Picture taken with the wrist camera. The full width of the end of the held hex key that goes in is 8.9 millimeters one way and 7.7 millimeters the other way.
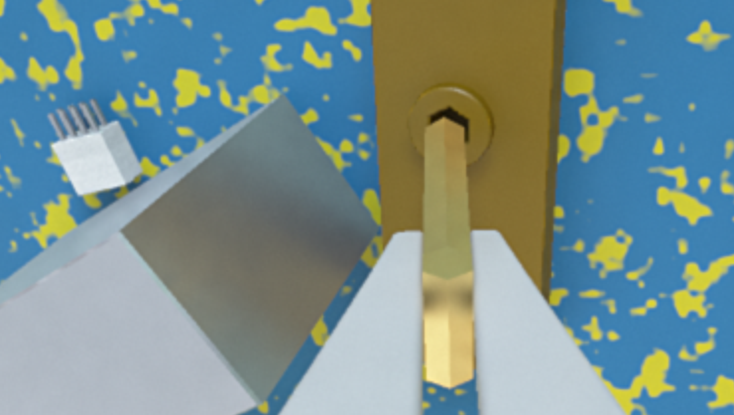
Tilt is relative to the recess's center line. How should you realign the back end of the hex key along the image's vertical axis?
Tilt it up

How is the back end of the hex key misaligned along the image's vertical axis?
Tilted down

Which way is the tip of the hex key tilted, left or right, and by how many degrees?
Left, 14.5 degrees

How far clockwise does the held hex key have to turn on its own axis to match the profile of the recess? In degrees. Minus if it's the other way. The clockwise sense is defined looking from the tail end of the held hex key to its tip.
-0.1
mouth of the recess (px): (448, 129)
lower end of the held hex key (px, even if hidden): (444, 136)
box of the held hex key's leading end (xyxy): [427, 120, 461, 152]
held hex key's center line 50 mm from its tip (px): (447, 285)
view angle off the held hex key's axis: 27.6°
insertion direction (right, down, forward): [0.22, -0.48, 0.85]
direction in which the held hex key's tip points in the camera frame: [-0.04, -0.57, 0.82]
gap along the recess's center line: 3.8 mm
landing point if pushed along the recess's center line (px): (449, 129)
